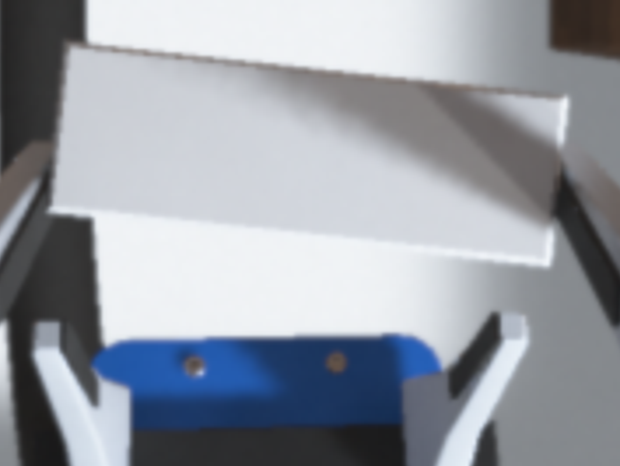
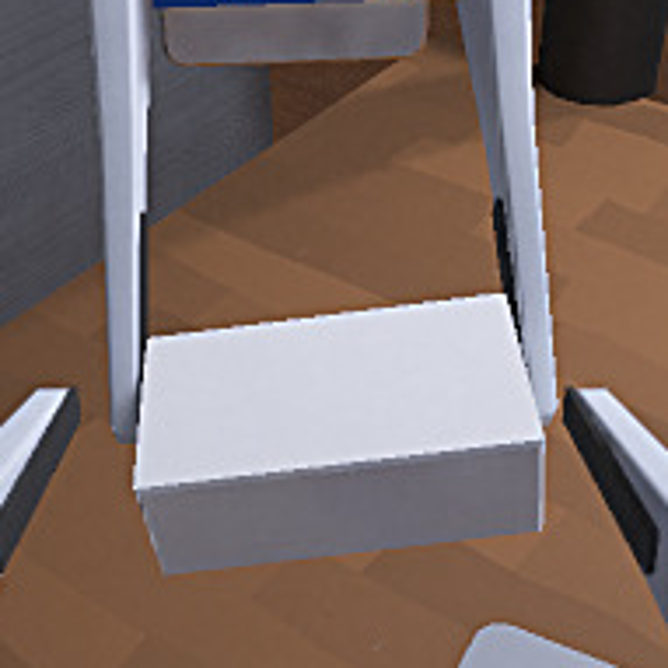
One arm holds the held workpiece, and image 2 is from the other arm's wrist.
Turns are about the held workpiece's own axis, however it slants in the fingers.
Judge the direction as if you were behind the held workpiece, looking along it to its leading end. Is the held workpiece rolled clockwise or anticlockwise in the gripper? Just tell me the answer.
clockwise

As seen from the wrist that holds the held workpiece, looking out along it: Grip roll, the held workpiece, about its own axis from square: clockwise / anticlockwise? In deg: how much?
clockwise, 6°

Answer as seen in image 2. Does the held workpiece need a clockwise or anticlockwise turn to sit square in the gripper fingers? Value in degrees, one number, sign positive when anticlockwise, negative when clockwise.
-6

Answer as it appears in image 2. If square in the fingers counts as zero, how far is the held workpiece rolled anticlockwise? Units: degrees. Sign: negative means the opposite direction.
6

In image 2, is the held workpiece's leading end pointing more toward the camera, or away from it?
toward
